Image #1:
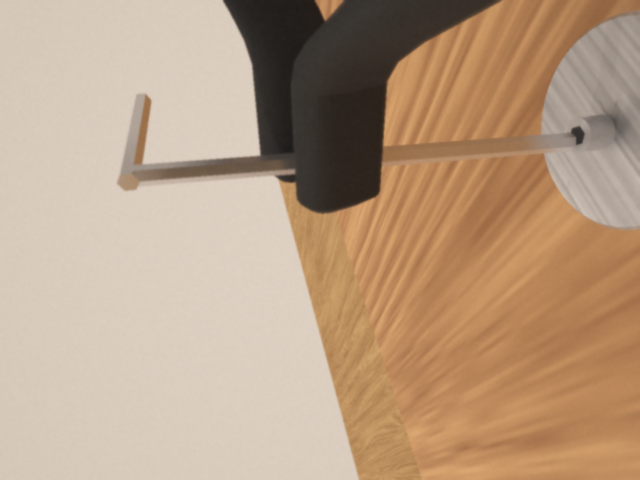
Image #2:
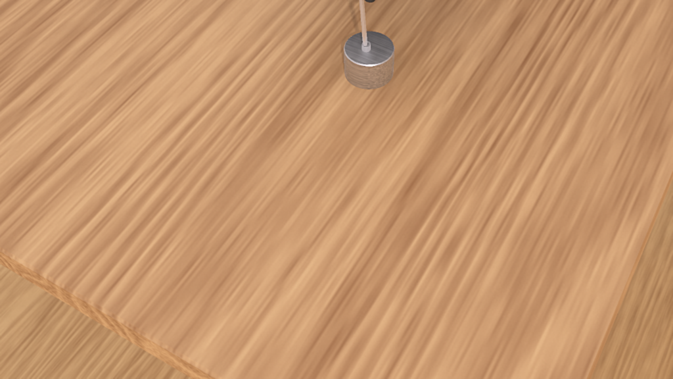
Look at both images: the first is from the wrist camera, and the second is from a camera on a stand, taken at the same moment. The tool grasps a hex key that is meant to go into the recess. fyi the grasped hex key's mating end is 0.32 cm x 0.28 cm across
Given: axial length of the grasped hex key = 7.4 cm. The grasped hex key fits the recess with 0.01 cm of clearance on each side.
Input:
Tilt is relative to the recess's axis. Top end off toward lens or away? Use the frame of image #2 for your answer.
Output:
away
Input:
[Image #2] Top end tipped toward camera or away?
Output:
away
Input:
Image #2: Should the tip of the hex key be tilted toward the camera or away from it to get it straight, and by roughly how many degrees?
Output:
Away from the camera, 2°
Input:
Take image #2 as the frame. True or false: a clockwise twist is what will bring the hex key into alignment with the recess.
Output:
True
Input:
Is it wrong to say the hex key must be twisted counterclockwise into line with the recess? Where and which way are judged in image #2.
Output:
Yes
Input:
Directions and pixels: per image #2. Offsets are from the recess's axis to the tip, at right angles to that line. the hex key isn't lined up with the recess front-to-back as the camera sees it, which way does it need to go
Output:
back, away from the camera
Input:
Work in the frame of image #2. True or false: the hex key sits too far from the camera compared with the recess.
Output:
False
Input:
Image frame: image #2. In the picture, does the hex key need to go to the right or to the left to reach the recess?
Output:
It needs to go to the right.
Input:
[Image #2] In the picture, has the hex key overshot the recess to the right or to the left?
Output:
It has overshot to the left.
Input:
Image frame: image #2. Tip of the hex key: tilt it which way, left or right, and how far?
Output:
4° to the left
